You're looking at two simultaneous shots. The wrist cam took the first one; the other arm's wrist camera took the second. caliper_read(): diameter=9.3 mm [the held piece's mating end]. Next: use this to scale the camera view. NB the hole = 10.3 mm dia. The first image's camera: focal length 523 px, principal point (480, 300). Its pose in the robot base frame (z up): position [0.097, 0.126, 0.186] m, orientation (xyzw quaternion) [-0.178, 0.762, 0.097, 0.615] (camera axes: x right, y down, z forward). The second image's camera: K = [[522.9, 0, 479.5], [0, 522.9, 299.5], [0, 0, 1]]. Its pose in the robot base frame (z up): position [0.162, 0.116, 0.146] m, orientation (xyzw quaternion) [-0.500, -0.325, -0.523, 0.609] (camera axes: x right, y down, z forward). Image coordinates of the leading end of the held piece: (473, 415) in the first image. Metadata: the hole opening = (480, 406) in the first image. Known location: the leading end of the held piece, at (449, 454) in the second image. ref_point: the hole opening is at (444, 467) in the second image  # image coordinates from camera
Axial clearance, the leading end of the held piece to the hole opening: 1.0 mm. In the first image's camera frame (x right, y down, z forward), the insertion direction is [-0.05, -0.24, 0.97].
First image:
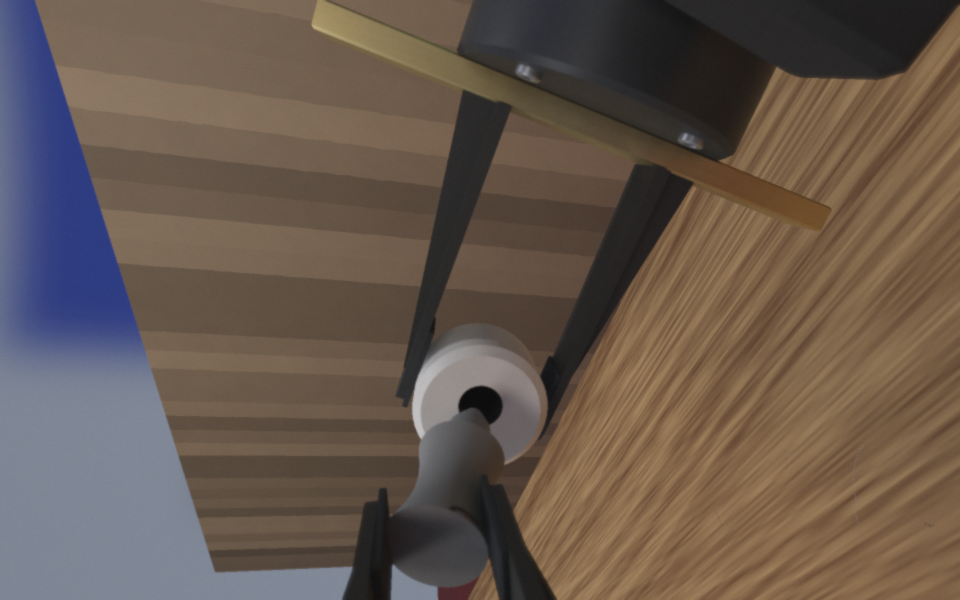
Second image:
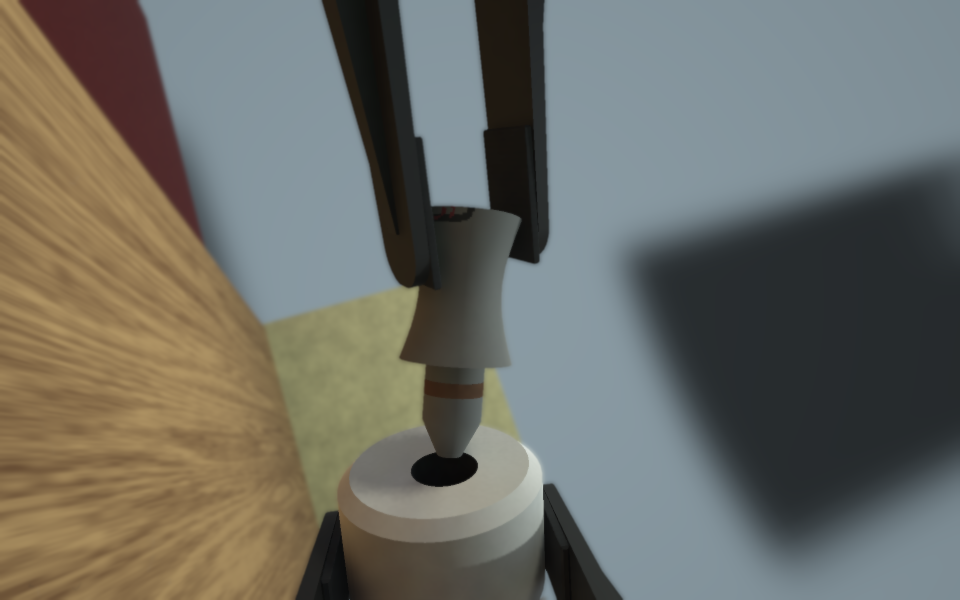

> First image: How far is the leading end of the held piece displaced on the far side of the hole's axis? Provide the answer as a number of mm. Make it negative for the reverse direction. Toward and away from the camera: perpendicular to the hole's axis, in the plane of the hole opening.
1
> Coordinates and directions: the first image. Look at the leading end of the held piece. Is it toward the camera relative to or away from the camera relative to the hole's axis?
Away
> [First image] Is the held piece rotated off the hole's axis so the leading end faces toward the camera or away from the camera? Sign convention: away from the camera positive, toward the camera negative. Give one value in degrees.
-8
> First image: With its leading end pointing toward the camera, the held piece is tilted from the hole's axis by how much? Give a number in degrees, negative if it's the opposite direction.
8
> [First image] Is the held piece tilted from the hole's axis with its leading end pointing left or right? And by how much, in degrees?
13 degrees right
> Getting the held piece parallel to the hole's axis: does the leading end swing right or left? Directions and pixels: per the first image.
Left
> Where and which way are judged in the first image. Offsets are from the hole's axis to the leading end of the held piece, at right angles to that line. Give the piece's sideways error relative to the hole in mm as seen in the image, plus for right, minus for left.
-2 mm
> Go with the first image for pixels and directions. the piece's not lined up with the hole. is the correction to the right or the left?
to the right
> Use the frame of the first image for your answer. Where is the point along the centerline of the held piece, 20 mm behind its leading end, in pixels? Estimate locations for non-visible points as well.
(455, 475)
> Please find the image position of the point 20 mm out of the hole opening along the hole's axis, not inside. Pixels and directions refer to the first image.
(486, 451)
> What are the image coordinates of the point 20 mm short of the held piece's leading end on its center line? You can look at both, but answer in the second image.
(457, 326)
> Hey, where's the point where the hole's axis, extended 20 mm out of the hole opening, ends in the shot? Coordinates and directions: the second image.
(435, 342)
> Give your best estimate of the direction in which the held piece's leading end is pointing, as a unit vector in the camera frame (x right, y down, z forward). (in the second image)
[-0.07, 1.00, -0.01]
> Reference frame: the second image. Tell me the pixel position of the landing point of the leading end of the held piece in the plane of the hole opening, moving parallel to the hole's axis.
(449, 460)
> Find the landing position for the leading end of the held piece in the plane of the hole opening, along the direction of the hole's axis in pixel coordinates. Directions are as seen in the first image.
(473, 413)
